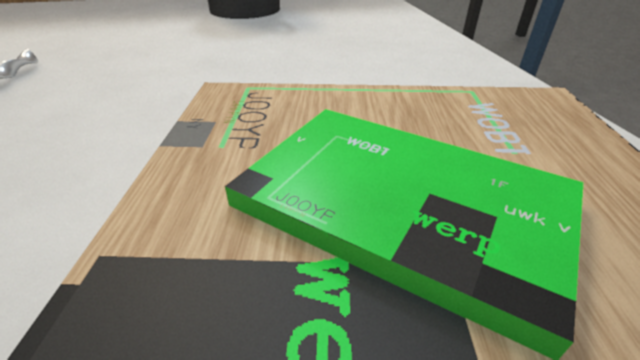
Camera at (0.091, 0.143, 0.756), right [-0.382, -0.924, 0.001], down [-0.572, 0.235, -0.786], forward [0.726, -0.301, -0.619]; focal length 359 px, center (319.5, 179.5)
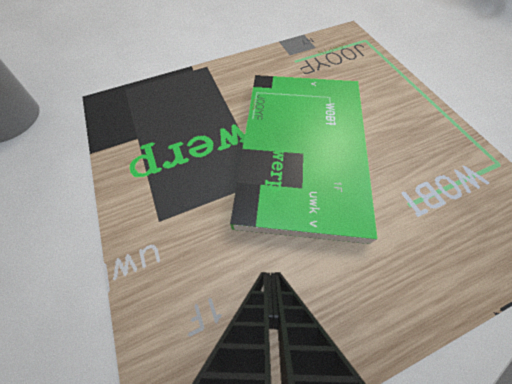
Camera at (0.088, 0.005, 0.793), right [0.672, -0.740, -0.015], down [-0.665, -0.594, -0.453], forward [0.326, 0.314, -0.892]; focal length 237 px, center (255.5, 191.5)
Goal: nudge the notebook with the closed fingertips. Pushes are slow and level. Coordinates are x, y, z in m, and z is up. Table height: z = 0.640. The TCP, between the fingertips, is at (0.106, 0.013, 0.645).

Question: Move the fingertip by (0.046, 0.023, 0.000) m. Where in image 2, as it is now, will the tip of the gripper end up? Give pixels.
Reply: (288, 200)

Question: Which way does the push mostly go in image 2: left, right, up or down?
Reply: up

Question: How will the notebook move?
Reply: It slides along with almost no turn.
